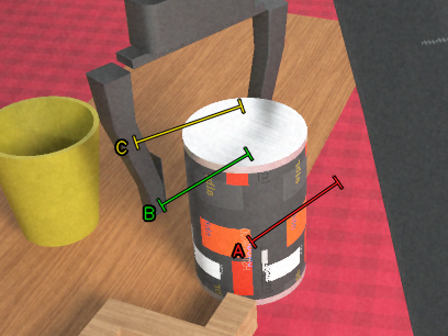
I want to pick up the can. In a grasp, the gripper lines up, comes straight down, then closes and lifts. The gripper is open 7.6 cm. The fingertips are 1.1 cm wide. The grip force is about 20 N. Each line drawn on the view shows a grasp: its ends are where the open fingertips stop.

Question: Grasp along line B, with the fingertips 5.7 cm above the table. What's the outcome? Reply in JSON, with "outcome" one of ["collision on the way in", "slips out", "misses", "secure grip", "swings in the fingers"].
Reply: {"outcome": "slips out"}
